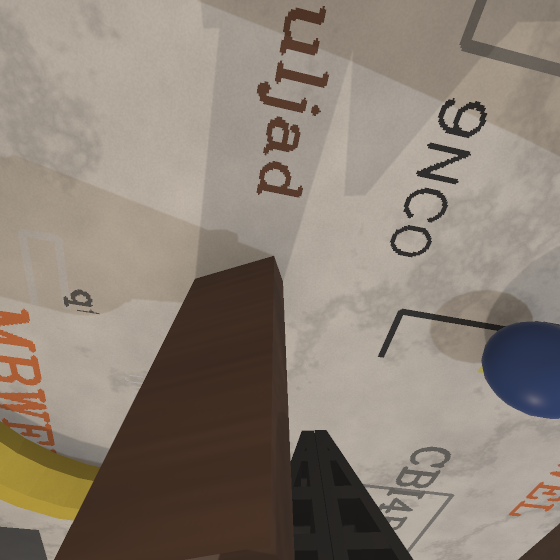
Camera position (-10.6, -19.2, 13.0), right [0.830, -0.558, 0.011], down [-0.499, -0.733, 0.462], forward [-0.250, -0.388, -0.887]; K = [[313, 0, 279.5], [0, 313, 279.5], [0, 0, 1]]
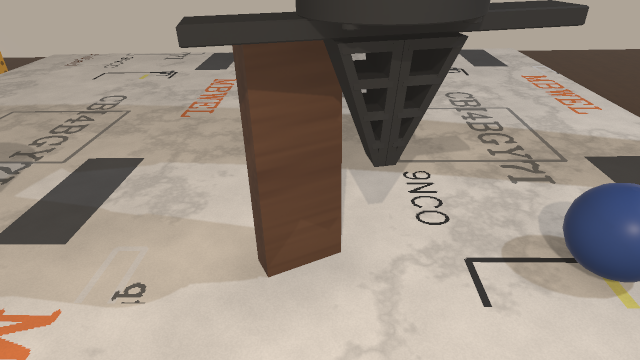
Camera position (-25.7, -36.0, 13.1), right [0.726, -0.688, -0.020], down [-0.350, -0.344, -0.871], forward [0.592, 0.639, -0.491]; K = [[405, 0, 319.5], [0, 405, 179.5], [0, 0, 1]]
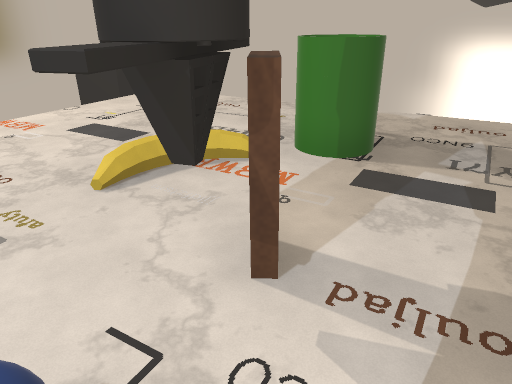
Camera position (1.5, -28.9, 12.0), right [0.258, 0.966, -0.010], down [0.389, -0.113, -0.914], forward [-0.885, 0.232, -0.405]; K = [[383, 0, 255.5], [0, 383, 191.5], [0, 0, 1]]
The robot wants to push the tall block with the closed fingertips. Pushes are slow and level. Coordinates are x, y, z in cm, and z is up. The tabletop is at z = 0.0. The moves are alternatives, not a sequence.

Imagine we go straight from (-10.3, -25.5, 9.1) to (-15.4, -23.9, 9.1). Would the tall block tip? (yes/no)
yes

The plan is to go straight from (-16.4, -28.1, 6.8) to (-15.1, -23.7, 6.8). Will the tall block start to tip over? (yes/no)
yes
